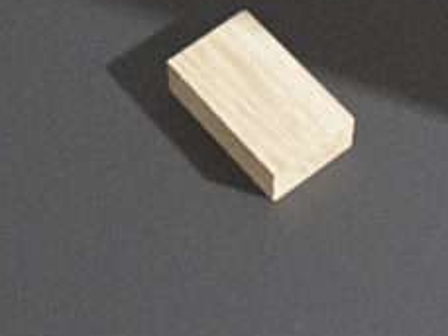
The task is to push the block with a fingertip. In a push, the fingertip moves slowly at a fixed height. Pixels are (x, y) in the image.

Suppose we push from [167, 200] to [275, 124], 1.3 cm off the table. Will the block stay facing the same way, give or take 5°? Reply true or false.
false
